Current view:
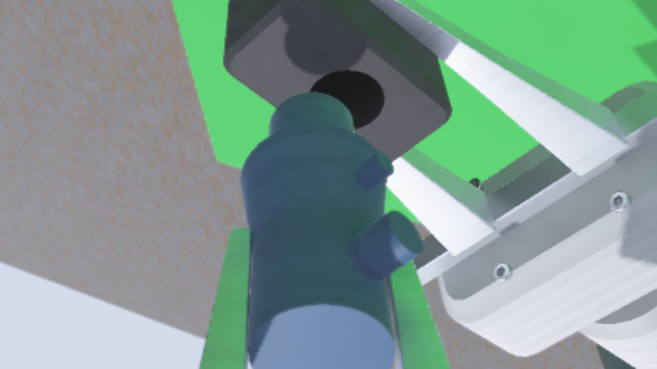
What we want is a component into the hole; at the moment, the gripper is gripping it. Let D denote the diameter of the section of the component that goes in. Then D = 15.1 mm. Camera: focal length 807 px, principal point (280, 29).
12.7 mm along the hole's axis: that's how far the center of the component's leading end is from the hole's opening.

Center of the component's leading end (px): (311, 124)
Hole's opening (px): (345, 101)
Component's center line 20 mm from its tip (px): (314, 203)
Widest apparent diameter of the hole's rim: 78 px
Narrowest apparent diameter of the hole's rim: 60 px
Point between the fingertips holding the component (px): (316, 235)
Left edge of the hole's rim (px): (306, 104)
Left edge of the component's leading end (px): (271, 127)
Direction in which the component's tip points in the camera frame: [0.00, -0.52, 0.86]
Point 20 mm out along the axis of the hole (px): (353, 173)
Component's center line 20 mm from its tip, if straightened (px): (315, 207)
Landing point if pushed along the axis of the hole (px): (308, 81)

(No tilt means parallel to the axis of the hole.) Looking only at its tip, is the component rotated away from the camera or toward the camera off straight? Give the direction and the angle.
Away from the camera, 3°

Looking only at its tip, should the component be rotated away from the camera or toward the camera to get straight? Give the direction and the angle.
Toward the camera, 3°

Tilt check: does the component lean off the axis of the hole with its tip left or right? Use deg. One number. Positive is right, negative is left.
0

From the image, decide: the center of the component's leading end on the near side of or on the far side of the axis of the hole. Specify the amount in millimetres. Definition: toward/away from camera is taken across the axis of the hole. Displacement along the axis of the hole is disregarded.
5.7 mm to the near side

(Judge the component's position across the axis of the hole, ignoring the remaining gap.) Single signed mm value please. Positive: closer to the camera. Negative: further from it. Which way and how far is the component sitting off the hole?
5.7
